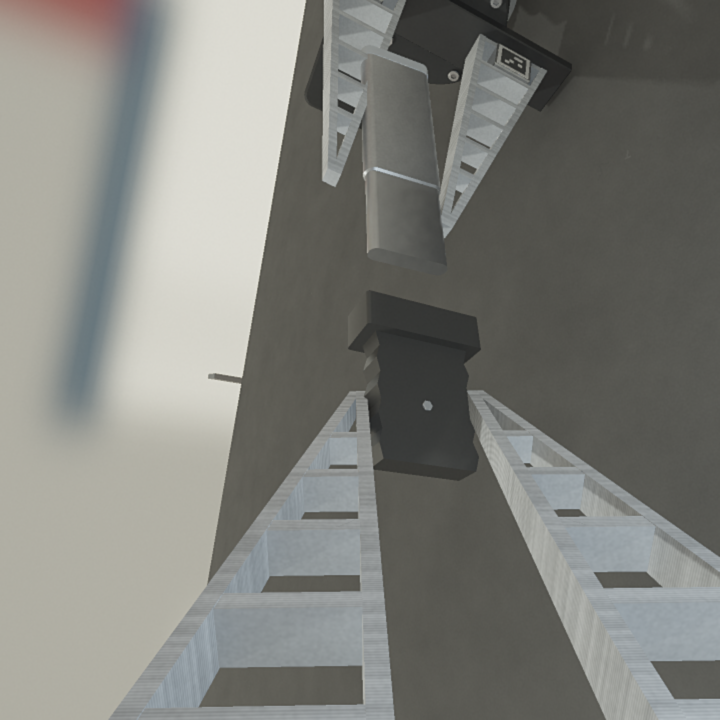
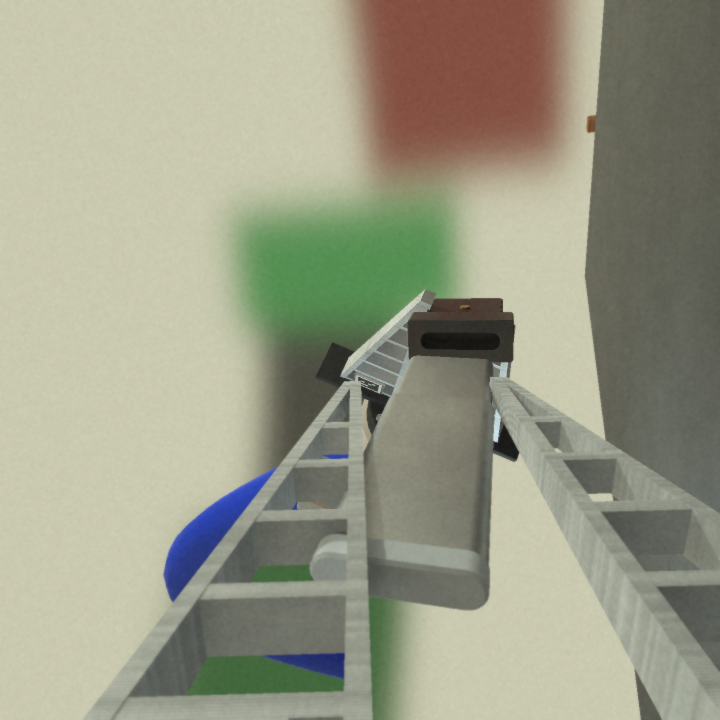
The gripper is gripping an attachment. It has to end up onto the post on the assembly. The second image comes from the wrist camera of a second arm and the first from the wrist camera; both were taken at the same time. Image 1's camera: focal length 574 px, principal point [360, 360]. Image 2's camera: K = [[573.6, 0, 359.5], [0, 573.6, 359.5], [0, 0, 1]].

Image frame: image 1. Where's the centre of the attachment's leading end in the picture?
[412, 317]

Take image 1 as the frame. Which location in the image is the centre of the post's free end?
[408, 262]

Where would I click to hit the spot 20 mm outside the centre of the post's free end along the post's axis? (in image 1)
[412, 319]

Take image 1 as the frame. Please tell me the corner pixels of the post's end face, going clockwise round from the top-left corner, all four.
[372, 246], [450, 266], [441, 276], [365, 258]

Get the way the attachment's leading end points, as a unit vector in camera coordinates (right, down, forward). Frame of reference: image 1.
[-0.01, -0.87, 0.50]

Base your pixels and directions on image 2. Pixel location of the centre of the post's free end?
[450, 365]

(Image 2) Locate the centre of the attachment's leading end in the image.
[459, 341]

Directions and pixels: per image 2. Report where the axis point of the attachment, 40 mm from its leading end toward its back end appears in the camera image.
[466, 310]

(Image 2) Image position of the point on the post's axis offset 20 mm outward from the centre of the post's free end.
[455, 345]

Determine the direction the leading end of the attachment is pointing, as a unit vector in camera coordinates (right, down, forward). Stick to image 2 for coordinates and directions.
[-0.23, 0.33, -0.92]

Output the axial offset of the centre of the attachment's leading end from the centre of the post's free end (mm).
17.5 mm

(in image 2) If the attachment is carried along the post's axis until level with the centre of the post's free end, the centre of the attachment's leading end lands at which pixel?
[455, 358]

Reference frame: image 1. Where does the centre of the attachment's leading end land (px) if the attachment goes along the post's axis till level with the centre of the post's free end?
[408, 268]

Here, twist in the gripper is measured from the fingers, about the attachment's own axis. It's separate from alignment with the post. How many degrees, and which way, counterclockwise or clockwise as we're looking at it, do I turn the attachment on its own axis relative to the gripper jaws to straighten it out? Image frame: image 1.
23 degrees counterclockwise

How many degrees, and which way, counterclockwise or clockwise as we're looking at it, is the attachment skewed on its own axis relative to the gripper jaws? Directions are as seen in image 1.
23 degrees clockwise

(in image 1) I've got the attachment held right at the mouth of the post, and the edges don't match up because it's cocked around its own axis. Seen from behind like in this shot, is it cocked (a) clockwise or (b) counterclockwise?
a

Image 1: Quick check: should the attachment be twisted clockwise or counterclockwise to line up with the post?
counterclockwise

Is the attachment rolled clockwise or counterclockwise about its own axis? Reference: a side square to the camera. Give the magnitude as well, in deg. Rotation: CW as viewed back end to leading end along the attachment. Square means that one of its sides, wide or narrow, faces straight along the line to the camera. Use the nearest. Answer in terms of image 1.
Clockwise, 30°

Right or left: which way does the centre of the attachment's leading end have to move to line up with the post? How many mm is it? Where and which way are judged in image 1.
Left, 0.1 mm

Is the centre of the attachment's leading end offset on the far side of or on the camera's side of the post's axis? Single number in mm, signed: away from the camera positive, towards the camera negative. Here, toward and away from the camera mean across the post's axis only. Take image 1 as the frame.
2.8

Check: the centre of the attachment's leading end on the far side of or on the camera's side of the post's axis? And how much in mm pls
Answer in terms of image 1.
Far side, 2.8 mm
